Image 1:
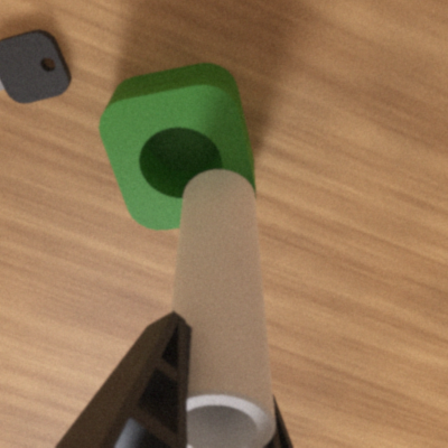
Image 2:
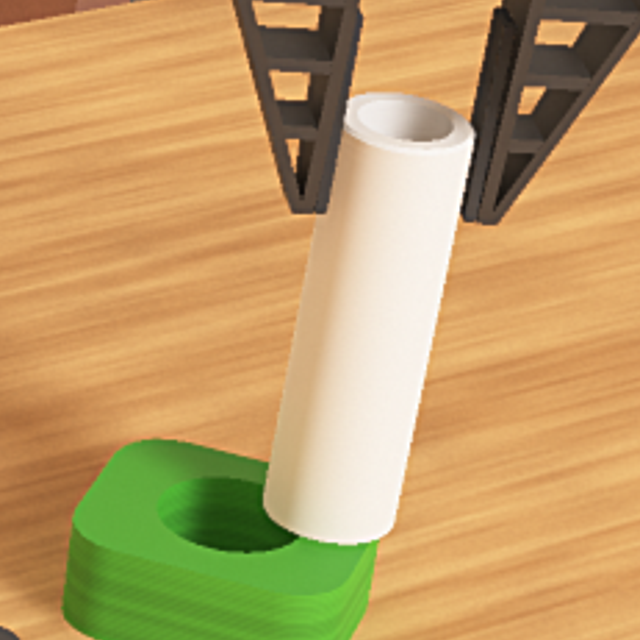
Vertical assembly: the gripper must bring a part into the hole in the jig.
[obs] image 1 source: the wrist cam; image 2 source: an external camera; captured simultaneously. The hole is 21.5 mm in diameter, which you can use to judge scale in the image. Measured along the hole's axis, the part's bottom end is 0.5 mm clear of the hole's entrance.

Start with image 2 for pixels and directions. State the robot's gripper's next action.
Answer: Shift the part 13.6 mm left and 4.8 mm toward the camera. Then push it straight in.
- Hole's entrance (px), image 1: (180, 164)
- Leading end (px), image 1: (219, 199)
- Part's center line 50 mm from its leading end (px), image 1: (217, 370)
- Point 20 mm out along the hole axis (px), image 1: (172, 211)
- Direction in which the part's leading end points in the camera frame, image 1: [0.03, -0.48, 0.87]
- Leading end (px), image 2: (328, 509)
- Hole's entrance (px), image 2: (231, 514)
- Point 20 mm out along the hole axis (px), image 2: (249, 390)
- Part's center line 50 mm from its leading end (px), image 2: (391, 191)
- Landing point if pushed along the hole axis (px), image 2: (328, 512)
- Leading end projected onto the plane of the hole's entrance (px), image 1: (219, 198)
